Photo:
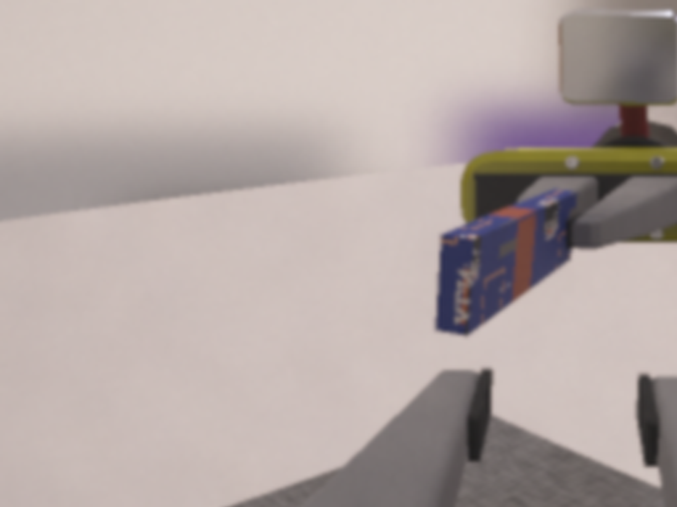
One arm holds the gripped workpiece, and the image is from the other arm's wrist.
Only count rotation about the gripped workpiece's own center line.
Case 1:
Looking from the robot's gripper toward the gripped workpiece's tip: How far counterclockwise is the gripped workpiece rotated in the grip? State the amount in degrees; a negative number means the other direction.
6
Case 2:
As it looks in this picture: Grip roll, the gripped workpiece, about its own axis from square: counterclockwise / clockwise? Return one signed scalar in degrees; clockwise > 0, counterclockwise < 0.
6
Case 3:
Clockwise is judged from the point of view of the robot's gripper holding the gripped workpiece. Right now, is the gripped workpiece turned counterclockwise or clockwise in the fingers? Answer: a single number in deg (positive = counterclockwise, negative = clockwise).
6
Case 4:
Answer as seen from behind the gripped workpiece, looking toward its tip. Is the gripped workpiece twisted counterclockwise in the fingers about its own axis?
Yes
